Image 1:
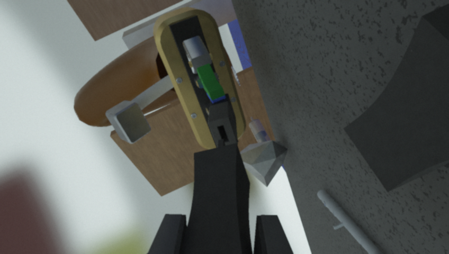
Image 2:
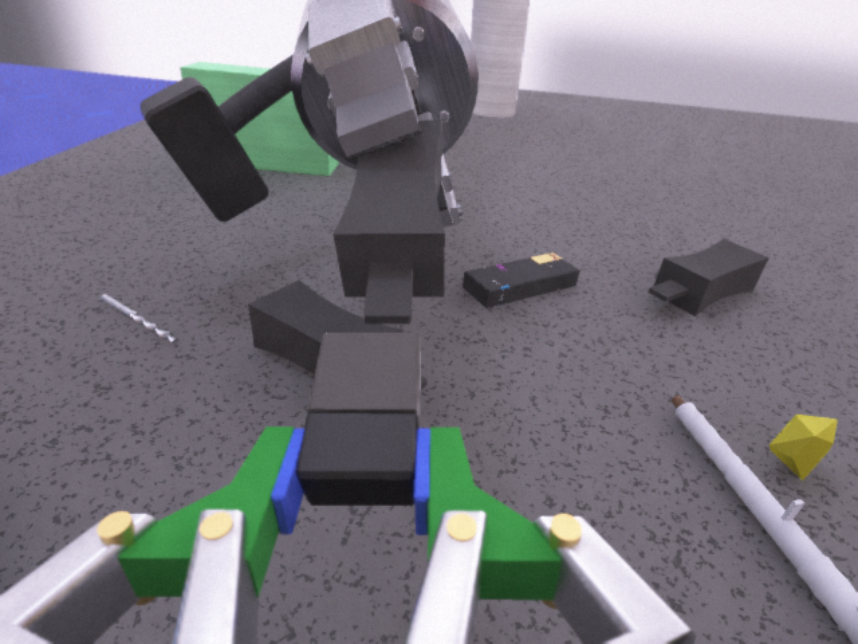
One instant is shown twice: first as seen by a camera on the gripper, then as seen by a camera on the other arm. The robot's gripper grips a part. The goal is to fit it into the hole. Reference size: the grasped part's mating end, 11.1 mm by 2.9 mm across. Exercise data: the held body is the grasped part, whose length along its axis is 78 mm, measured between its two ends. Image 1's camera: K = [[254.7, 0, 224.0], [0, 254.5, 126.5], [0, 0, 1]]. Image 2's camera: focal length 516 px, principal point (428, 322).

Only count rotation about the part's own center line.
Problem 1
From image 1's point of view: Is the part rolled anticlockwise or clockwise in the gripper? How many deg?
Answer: anticlockwise, 17°

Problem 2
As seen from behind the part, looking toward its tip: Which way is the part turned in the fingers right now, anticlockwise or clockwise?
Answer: anticlockwise

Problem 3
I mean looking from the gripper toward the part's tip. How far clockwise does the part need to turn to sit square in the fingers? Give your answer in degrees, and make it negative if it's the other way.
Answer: 17

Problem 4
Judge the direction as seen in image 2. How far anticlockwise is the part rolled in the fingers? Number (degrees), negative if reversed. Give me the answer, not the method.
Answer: -17
